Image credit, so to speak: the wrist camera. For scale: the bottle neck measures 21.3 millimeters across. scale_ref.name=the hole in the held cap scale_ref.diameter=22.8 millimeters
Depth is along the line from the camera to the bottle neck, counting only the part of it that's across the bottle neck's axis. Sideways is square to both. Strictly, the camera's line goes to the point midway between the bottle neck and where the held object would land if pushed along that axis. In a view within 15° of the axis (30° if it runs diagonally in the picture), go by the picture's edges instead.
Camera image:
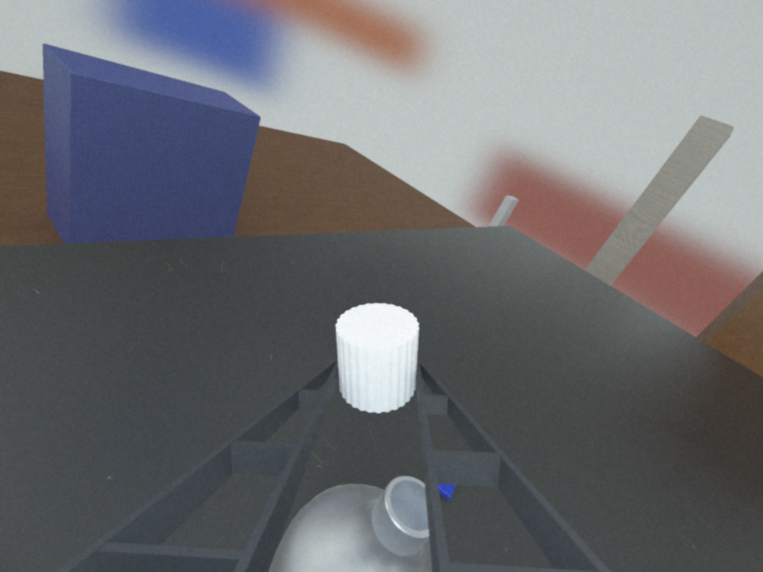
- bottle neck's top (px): [413, 504]
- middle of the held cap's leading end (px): [377, 384]
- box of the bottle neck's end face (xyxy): [386, 476, 439, 535]
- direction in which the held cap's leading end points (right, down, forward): [0.00, 0.88, 0.47]
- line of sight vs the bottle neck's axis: 40°
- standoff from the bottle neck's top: 24.0 mm
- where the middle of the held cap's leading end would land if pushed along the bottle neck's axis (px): [355, 425]
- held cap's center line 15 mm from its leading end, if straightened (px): [393, 354]
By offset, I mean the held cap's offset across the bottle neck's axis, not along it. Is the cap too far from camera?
Yes
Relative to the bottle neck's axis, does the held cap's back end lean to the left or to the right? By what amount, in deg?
left, 20°
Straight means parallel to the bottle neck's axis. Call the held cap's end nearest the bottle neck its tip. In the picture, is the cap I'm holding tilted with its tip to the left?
No
